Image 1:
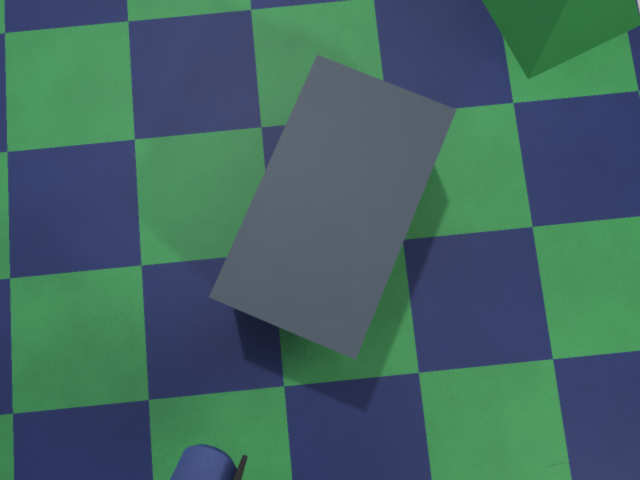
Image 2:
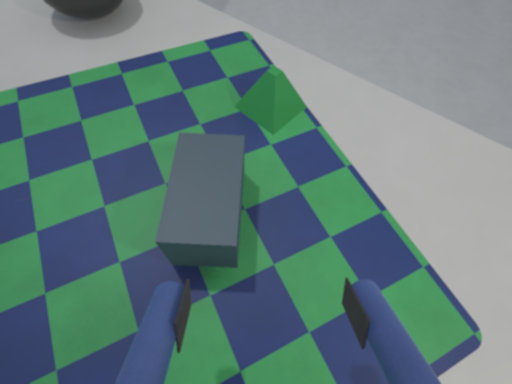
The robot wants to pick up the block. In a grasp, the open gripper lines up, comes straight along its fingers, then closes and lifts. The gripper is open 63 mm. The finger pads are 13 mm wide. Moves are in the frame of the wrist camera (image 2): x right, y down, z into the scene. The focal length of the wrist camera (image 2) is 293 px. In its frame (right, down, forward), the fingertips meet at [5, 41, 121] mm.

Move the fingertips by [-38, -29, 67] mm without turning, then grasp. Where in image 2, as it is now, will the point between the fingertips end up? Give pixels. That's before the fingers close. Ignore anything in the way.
[204, 211]

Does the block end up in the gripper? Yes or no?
Yes

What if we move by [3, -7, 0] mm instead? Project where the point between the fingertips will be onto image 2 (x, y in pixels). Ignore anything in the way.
[274, 275]

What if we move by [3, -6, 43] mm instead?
[270, 254]

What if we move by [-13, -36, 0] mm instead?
[235, 203]

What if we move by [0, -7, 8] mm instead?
[267, 268]
